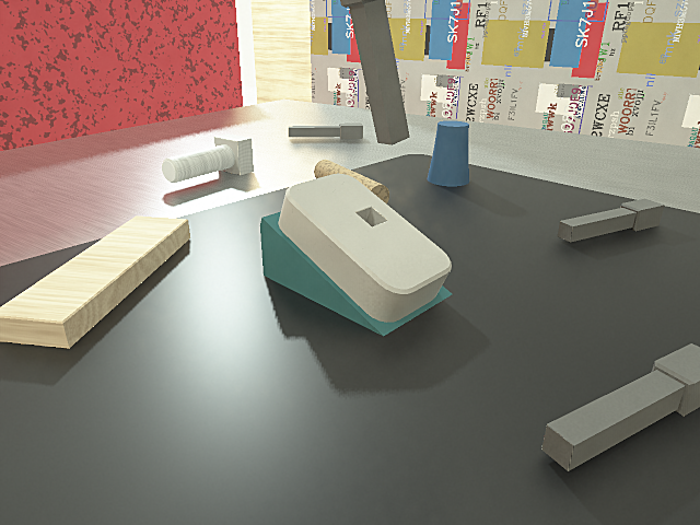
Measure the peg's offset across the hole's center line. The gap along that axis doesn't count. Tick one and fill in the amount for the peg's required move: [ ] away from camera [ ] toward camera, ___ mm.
Toward camera, 2.0 mm
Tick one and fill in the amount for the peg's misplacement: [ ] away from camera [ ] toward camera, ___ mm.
Away from camera, 2.0 mm
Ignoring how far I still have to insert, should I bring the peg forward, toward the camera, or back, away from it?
I should bring it forward.
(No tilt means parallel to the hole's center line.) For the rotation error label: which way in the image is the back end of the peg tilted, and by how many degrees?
Left, 31.5°
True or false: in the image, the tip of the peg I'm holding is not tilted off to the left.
True
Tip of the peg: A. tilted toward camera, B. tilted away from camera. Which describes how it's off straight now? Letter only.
A
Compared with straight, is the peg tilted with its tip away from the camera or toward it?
It's tilted with its tip toward the camera.
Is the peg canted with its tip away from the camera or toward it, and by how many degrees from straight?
Tip toward the camera, 6.6°
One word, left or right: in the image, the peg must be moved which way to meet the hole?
right
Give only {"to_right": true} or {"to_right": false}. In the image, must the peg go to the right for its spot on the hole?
{"to_right": true}
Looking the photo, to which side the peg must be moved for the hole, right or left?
Right
